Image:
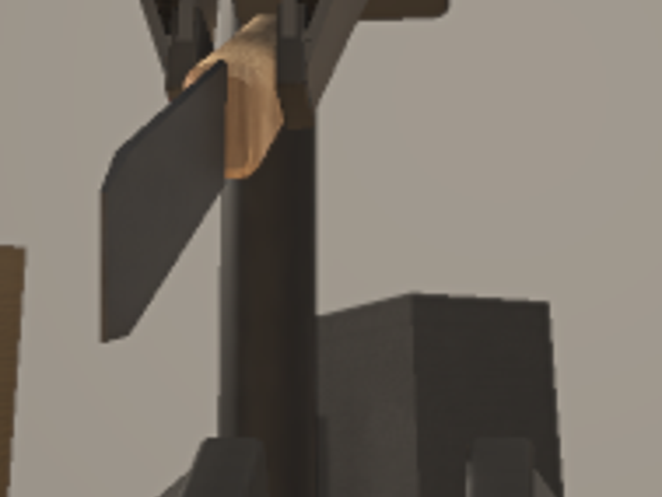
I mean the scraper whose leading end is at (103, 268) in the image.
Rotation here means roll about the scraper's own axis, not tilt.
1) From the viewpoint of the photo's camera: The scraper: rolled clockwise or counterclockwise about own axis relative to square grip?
clockwise
